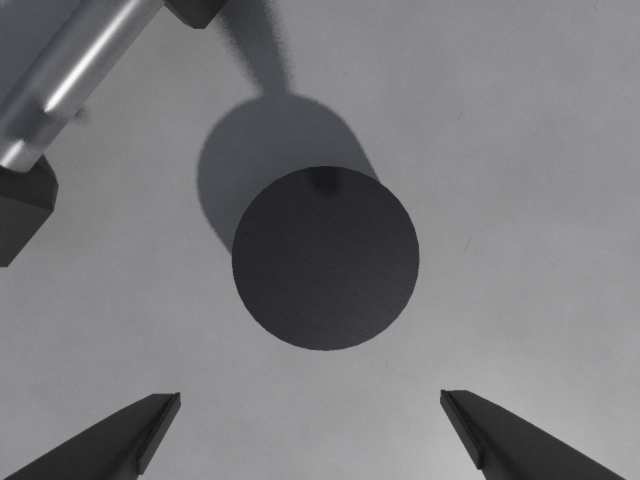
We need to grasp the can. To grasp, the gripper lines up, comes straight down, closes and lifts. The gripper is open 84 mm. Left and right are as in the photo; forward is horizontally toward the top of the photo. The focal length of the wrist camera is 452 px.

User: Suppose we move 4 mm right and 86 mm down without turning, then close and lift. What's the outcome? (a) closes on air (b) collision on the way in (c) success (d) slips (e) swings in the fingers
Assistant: d

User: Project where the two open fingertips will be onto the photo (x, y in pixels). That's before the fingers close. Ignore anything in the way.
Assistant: [236, 315] and [400, 313]

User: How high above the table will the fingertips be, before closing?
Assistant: 12 mm
